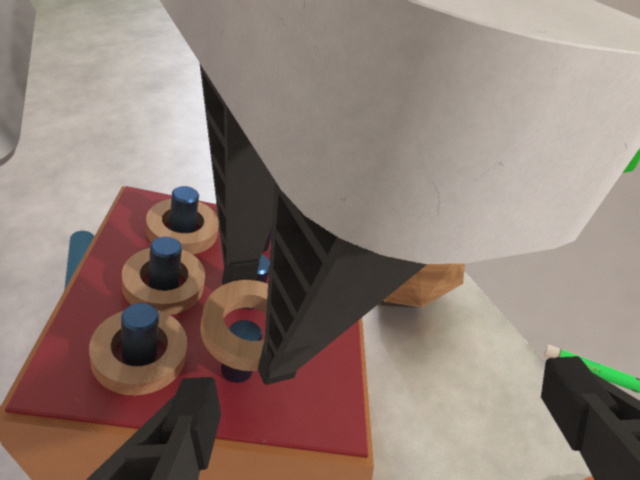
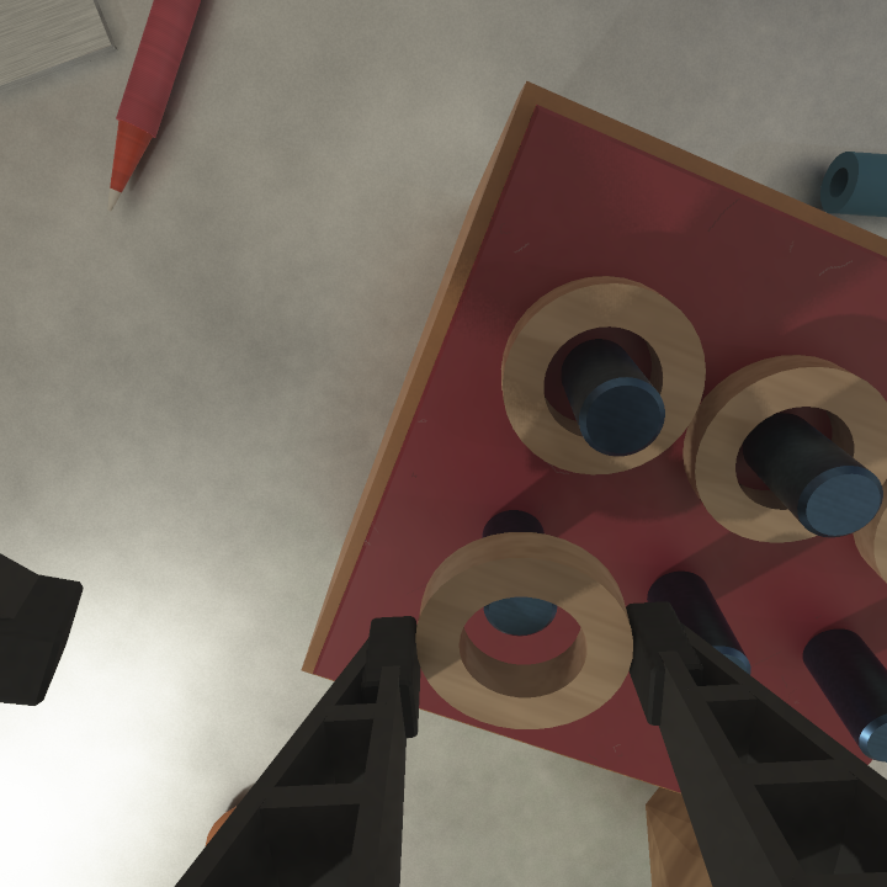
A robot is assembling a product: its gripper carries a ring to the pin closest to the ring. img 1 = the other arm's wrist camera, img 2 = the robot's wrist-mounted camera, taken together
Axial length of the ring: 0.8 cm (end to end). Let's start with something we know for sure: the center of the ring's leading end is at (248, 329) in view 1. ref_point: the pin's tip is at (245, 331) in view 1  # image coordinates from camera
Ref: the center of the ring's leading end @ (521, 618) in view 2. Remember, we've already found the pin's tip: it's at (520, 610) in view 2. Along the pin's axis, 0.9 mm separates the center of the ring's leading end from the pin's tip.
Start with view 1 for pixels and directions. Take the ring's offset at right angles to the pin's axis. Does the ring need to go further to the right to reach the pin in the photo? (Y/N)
N

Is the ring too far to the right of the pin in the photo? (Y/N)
Y

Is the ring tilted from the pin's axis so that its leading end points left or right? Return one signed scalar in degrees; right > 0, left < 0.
-1

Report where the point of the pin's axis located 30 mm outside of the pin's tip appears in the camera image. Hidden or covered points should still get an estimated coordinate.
(259, 274)

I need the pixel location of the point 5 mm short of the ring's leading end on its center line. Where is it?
(250, 321)

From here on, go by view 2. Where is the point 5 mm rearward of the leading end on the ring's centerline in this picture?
(522, 638)

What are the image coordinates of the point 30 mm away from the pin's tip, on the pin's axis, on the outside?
(535, 759)

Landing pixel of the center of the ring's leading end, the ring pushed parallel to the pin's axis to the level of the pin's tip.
(521, 614)

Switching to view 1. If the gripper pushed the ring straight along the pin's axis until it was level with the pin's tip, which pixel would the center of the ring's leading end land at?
(248, 331)

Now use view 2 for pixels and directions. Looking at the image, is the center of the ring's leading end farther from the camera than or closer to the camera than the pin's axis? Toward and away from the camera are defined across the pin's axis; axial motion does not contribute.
farther

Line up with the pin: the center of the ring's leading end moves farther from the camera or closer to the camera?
closer
